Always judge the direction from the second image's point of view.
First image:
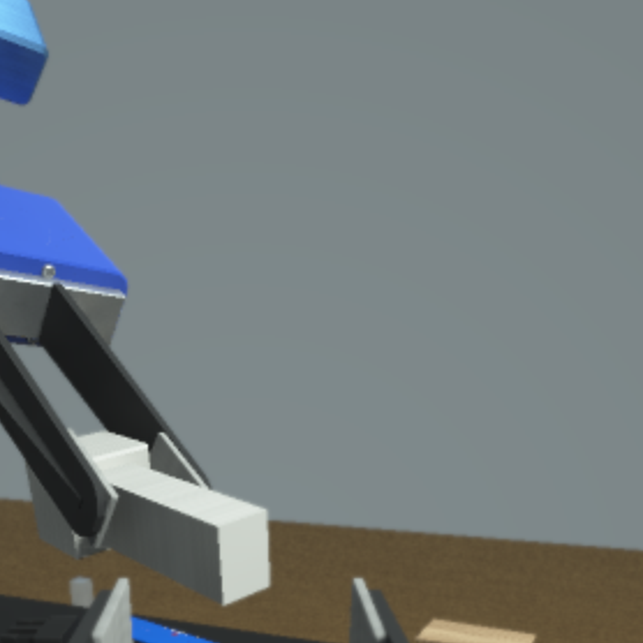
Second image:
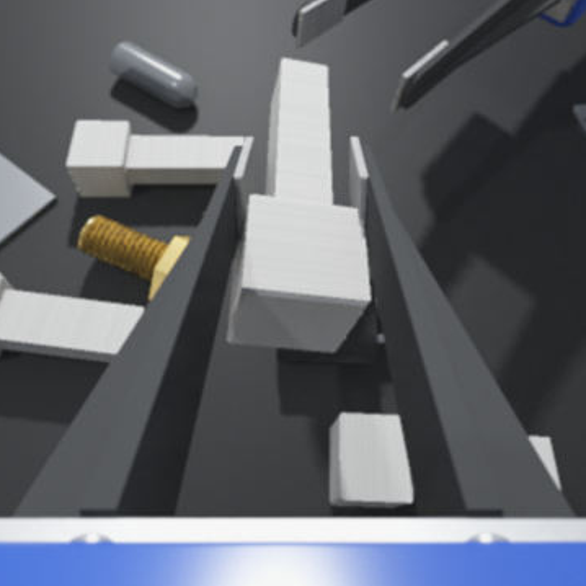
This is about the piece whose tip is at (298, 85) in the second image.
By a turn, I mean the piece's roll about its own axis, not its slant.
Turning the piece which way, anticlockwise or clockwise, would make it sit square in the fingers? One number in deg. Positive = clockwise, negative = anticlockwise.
-13
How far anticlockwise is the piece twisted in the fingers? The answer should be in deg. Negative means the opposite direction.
-13
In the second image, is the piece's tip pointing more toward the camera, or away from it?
Away
